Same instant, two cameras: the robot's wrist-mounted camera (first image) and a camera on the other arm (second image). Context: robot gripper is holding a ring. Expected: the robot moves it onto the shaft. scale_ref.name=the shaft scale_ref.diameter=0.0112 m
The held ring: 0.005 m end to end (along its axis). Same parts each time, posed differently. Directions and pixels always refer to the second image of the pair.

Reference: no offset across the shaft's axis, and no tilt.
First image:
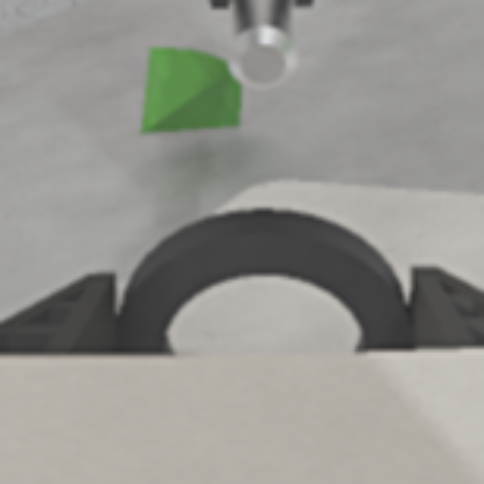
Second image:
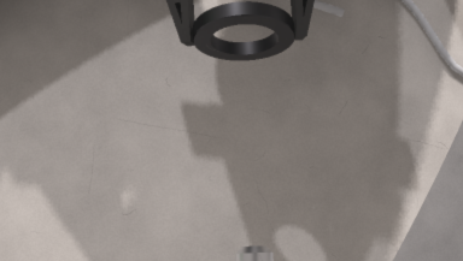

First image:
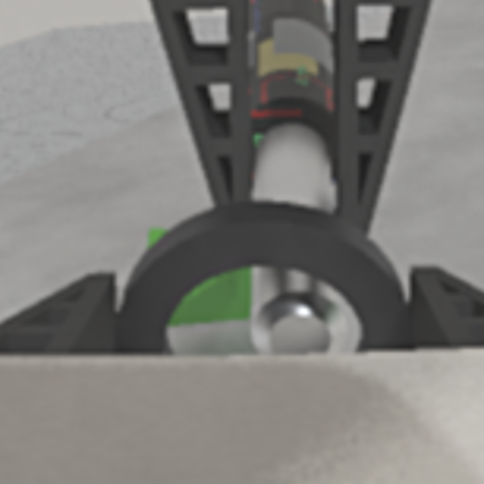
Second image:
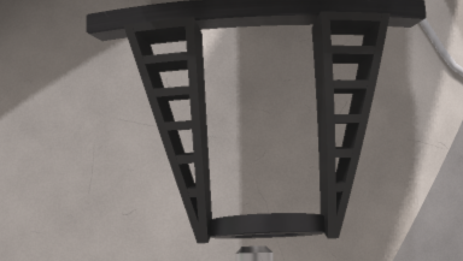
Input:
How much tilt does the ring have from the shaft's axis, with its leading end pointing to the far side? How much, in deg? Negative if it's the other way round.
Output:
0
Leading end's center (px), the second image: (267,235)
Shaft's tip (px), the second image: (253,246)
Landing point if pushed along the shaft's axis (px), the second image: (267,245)
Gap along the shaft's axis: 2.8 mm

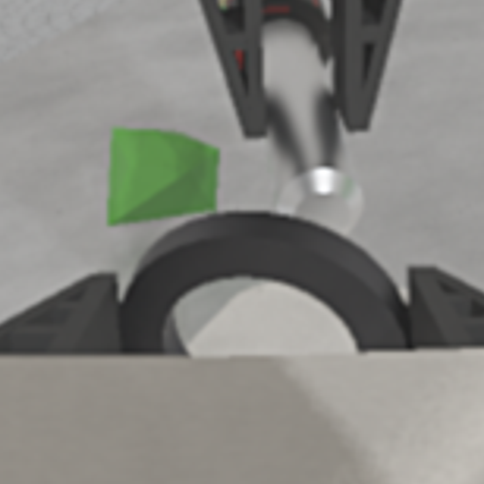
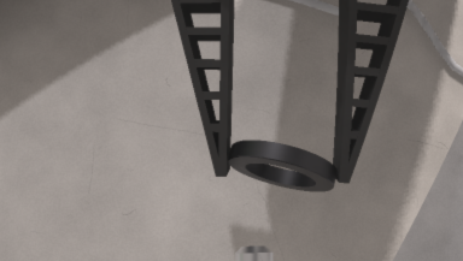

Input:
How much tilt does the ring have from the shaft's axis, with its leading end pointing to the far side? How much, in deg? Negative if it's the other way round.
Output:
-3
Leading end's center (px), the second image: (280,175)
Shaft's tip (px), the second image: (253,246)
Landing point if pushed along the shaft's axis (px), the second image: (283,245)
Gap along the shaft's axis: 20.8 mm

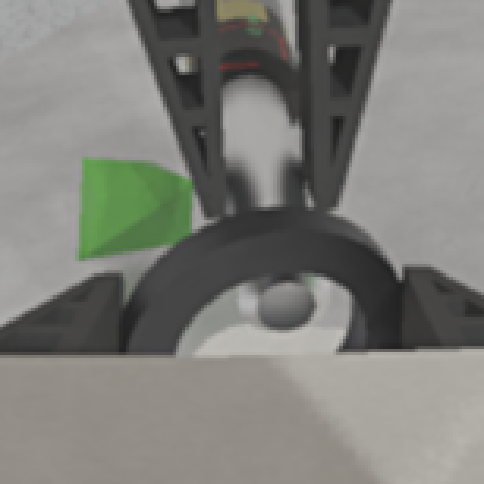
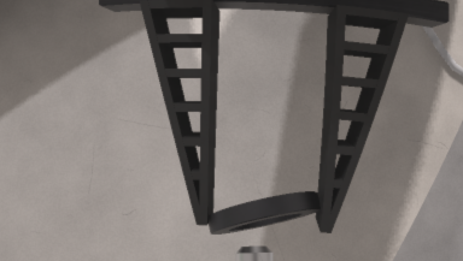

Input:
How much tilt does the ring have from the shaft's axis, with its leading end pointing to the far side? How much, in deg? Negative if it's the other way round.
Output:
0
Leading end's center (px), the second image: (266,222)
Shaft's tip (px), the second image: (253,246)
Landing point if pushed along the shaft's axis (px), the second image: (266,245)
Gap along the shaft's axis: 6.7 mm
